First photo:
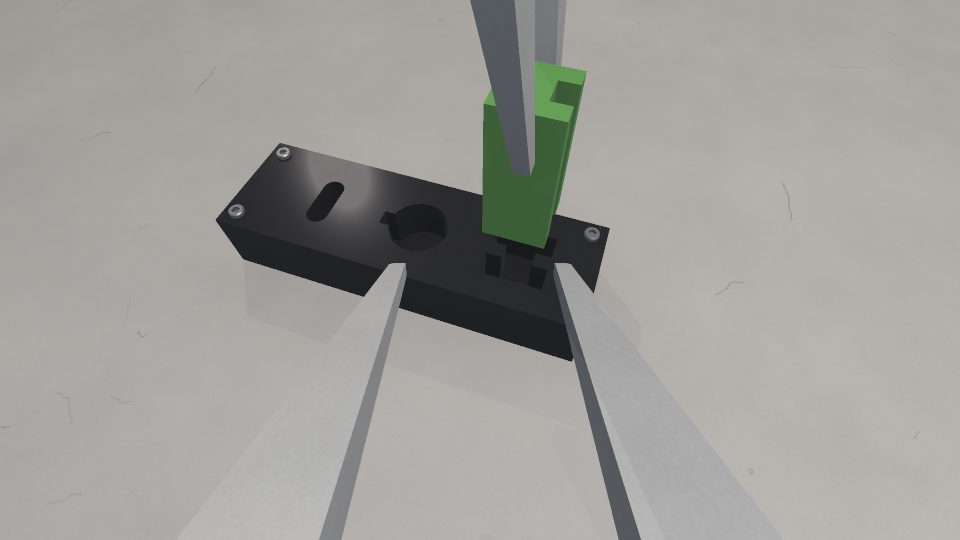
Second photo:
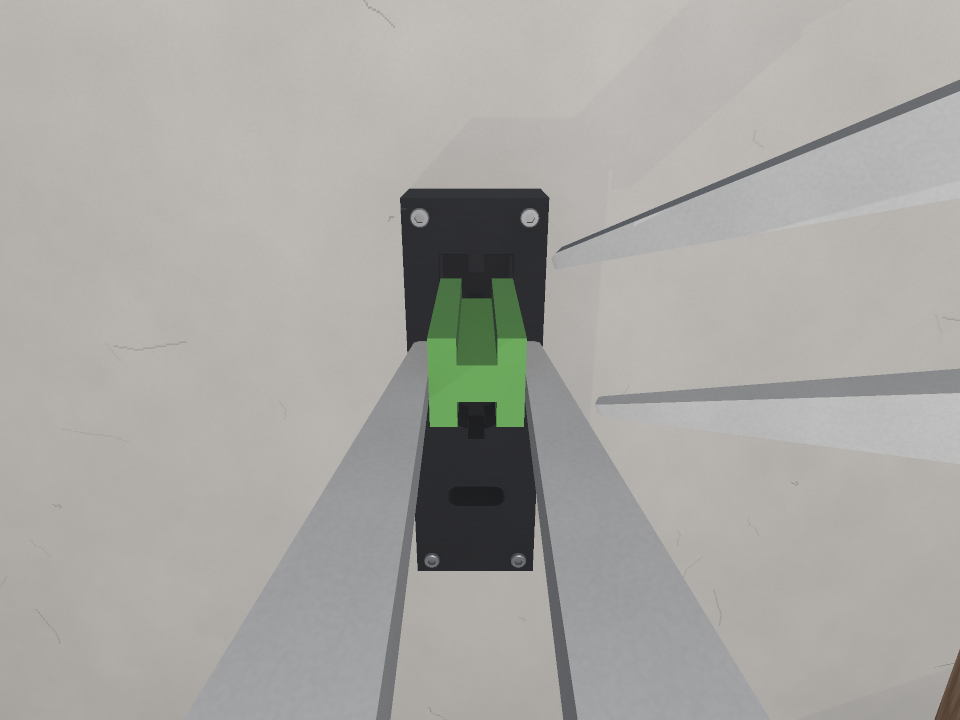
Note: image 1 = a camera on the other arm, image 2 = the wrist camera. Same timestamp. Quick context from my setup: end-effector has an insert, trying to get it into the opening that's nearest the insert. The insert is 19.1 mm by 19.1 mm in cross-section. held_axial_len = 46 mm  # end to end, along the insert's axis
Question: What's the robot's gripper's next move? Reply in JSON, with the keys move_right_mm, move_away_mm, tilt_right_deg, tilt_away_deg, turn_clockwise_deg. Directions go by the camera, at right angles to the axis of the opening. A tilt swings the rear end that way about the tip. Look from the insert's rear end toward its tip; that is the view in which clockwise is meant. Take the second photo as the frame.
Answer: {"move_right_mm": -0.1, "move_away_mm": -0.5, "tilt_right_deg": 0, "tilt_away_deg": 0, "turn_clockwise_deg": 0}
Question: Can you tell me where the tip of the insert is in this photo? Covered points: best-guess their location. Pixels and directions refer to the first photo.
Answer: (521, 216)
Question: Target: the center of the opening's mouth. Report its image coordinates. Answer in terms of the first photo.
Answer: (518, 254)
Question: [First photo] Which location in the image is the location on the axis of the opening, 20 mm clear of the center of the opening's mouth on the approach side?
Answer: (523, 216)
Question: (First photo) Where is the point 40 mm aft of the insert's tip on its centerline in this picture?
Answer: (534, 107)
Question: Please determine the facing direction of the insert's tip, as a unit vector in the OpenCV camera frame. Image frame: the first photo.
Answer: [0.00, 0.55, 0.83]
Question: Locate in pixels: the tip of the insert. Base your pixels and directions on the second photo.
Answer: (476, 312)
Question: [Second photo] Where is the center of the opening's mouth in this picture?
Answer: (476, 290)
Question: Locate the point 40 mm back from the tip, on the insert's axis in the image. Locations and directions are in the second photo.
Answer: (476, 372)
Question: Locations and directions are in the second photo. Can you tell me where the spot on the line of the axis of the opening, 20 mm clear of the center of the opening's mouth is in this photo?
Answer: (476, 311)
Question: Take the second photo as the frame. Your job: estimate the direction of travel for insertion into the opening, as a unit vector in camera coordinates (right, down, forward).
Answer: [0.00, -0.37, 0.93]
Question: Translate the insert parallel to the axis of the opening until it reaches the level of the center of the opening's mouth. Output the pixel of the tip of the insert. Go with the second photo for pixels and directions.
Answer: (476, 292)
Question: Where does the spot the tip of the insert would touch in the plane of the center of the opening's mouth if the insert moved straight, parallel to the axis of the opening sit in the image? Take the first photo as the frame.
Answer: (517, 254)
